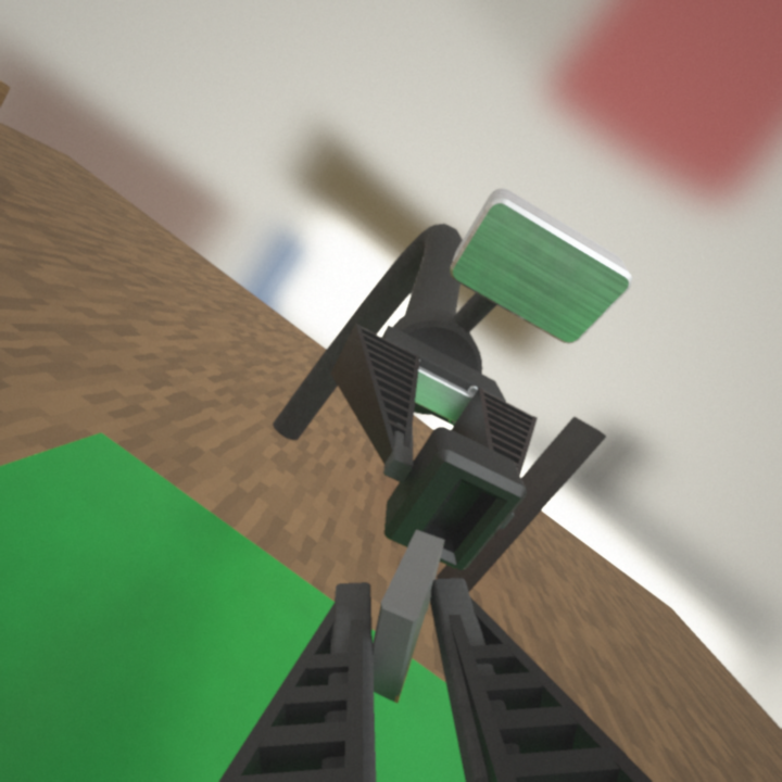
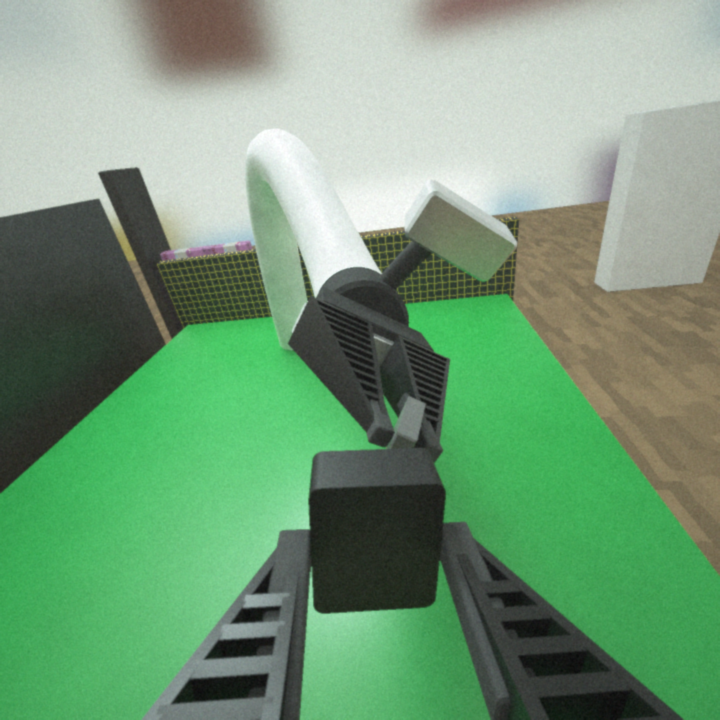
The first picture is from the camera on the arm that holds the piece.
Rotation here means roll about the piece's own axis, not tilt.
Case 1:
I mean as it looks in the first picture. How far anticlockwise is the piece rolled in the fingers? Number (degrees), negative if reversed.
-10
